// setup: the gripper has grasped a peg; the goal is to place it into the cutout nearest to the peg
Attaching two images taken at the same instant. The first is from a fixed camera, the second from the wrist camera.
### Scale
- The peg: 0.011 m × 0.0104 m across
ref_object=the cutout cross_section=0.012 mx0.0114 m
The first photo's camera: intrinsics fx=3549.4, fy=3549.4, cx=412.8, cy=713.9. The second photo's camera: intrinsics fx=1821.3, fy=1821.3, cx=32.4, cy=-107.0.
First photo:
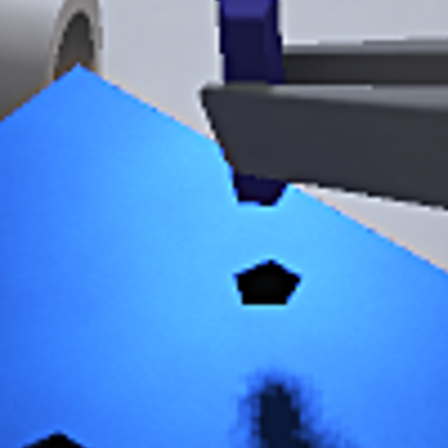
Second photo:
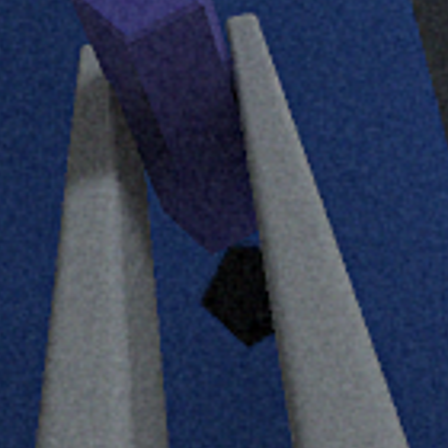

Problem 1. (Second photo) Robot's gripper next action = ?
It's lined up and straight, so push it straight in.
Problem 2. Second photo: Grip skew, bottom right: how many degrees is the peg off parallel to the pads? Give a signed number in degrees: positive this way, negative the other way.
2
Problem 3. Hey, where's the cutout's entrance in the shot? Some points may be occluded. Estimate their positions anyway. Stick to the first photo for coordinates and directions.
(267, 284)
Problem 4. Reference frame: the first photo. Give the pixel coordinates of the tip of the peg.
(260, 189)
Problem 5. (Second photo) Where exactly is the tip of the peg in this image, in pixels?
(221, 202)
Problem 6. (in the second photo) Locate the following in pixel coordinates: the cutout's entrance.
(255, 290)
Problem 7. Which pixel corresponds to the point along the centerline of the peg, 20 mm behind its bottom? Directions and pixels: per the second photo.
(187, 110)
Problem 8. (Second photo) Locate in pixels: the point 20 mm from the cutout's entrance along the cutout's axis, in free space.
(226, 216)
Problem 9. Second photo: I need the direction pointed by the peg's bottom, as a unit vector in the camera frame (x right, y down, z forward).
[0.23, 0.55, 0.80]
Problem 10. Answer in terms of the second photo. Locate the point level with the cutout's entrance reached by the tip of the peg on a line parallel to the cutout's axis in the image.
(255, 290)
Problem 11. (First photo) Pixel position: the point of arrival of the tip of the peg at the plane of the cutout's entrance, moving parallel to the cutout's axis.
(267, 284)
